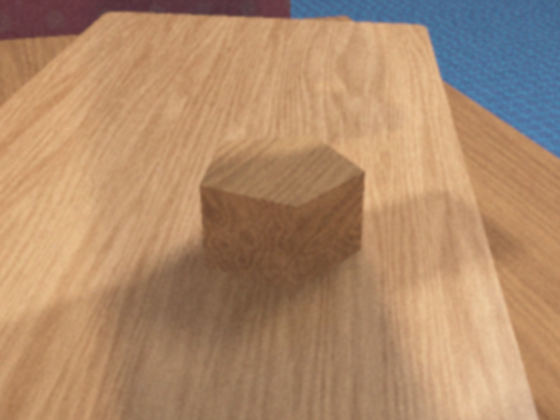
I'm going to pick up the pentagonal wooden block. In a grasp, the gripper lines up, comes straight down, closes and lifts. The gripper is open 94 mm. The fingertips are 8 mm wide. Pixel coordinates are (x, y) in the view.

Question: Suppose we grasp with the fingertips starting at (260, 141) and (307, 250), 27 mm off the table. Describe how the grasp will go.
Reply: It's held firmly, and lifts cleanly.
